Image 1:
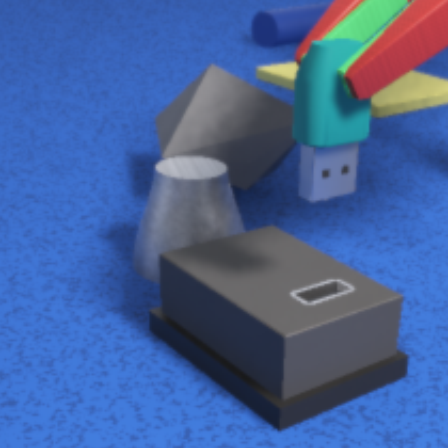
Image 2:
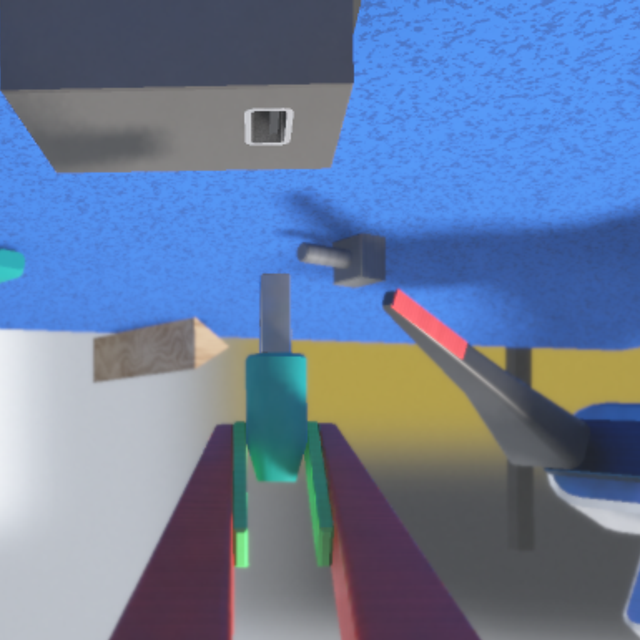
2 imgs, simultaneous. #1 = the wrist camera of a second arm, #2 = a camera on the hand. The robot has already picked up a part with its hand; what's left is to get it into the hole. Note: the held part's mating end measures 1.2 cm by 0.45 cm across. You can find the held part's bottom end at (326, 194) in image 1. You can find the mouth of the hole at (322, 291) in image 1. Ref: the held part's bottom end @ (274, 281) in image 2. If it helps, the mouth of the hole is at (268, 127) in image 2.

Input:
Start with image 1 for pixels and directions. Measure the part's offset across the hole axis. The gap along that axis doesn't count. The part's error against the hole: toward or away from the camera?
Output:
Toward

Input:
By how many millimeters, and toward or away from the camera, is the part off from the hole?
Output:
1 mm toward the camera.

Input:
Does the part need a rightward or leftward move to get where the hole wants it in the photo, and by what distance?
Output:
Rightward, 1 mm

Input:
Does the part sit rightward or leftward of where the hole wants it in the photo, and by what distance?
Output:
Leftward, 1 mm

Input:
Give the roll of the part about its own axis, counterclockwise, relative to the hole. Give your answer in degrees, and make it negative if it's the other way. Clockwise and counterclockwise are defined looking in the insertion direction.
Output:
-1
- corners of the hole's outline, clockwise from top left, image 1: (293, 294), (336, 280), (351, 289), (308, 303)
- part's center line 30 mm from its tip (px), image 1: (336, 47)
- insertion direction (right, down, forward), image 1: [-0.07, 0.87, 0.49]
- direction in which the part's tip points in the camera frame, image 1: [-0.07, 0.87, 0.49]
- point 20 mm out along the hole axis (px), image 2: (269, 256)
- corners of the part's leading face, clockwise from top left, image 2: (260, 273), (290, 273), (286, 289), (258, 289)
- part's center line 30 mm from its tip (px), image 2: (276, 475)
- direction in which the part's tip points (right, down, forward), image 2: [-0.01, -1.00, 0.02]
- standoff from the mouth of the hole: 23 mm
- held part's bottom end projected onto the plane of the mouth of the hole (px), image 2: (272, 130)
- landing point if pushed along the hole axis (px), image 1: (320, 294)
